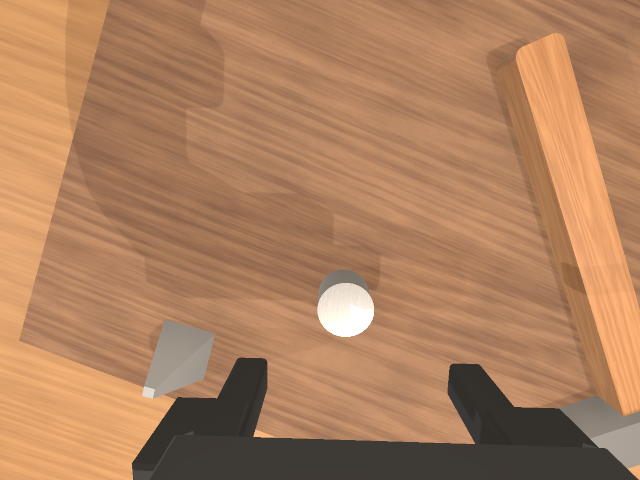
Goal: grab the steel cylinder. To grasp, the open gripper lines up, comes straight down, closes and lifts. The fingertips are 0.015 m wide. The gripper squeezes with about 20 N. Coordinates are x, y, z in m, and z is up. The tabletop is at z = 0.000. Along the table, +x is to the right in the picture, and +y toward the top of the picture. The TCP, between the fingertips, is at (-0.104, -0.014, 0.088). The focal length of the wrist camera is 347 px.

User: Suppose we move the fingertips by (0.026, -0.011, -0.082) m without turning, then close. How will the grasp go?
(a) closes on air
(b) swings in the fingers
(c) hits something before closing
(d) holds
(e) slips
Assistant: c
